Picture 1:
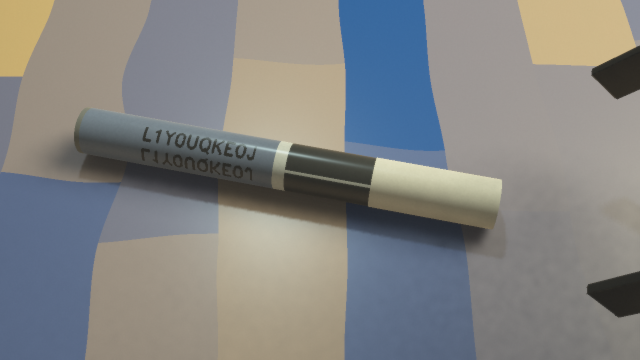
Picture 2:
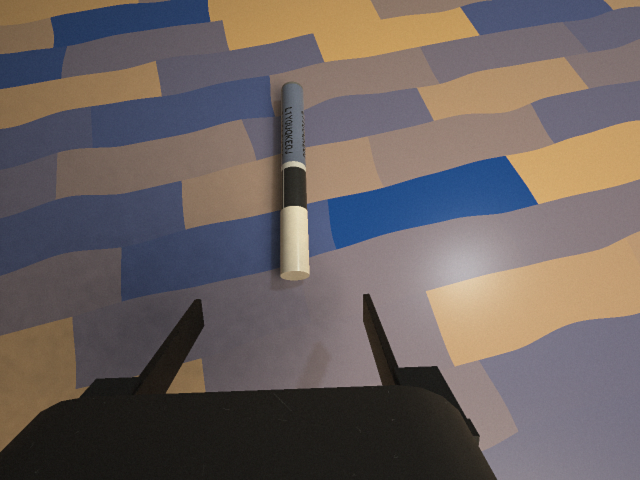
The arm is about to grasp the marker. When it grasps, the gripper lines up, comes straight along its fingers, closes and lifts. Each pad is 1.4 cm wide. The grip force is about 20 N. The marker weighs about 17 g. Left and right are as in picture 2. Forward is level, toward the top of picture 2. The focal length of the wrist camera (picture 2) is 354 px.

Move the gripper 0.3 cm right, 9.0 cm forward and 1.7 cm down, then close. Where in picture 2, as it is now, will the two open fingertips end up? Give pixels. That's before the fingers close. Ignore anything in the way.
(236, 170) and (356, 167)

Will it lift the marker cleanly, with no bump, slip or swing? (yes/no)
no

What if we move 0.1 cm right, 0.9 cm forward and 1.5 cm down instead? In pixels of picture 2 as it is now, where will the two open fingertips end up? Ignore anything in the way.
(216, 300) and (360, 296)

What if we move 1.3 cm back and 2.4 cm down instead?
(213, 348) and (358, 343)

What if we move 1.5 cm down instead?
(211, 319) and (359, 314)

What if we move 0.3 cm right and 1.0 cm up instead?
(203, 306) and (372, 301)

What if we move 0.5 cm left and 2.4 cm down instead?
(206, 322) and (347, 317)

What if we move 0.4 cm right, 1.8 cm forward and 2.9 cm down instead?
(230, 292) and (362, 287)
